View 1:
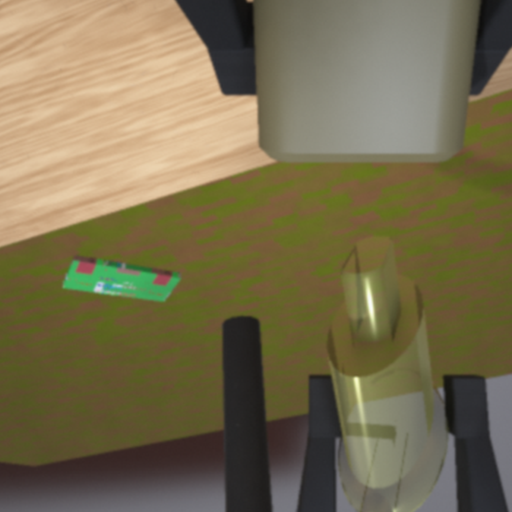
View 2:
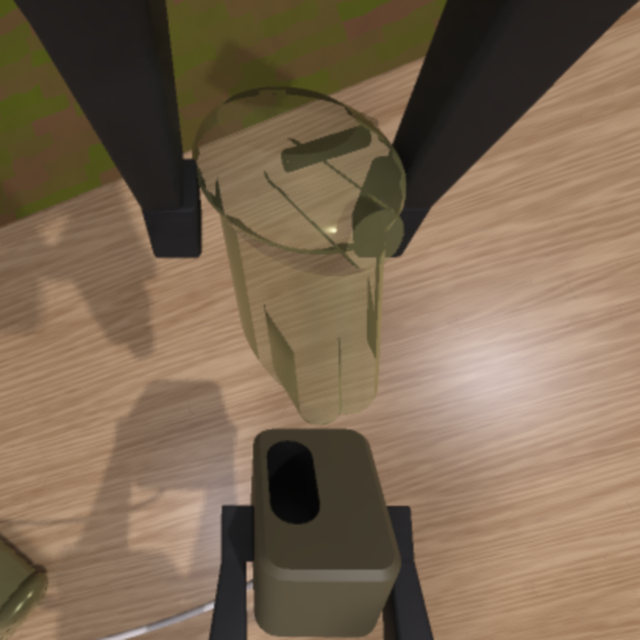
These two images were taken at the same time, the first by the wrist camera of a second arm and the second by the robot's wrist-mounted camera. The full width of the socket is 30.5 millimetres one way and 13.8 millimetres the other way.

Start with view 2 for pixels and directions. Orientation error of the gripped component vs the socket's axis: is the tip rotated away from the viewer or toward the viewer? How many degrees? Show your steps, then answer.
If it were straight, the gripped component would be seen about 50° from end-on
It's seen about 45° from end-on
Its back end leans 50 - 45 = 5° toward the viewer, so its tip points away from the viewer
So: 5° away
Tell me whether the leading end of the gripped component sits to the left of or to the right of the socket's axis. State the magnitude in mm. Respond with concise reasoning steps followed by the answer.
Tip at [306, 389], socket at [292, 479]
Gap along the axis ≈ 30.7 mm
Pushed straight in, it lands at [295, 469]
Its miss has a component of 2.0 px to the right
Scale that way ≈ 3.51 px/mm
Offset = 2.0 / 3.51 = 0.6 mm
So: 0.6 mm right
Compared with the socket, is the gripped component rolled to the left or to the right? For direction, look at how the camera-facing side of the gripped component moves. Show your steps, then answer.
Across its tip, its midline runs from [288, 395] to [323, 382]
Matched to the socket, that would run from [287, 391] to [325, 386]
So it's rolled about 18° to the right
So: Right
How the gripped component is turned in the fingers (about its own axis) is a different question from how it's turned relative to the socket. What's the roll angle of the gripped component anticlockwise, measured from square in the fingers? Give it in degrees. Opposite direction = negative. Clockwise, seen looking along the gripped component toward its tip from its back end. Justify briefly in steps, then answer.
Across its tip, its midline runs from [288, 395] to [323, 382]
Square in the fingers, that would run from [287, 391] to [325, 386]
So it's rolled about 18° anticlockwise
So: 18
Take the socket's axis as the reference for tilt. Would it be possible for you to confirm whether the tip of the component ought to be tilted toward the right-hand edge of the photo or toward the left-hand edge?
It ought to be tilted toward the left-hand edge.
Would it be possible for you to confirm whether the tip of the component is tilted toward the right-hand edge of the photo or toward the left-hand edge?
It is tilted toward the right-hand edge.
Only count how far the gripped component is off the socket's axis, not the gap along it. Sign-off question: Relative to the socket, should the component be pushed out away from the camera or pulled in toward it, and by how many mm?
In toward the camera, 3.9 mm
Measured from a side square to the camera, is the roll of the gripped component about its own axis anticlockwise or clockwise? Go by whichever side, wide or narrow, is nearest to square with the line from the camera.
Anticlockwise
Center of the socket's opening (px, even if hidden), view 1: [382, 134]
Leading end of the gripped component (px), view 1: [368, 253]
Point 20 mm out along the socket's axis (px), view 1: [377, 218]
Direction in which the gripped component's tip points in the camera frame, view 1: [-0.17, -0.94, -0.29]
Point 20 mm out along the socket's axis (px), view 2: [298, 429]
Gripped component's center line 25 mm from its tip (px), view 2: [298, 307]
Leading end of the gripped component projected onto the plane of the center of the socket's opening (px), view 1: [374, 131]
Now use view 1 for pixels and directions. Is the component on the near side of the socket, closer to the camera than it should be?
No
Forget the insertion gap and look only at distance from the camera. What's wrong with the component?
Too far from the camera.
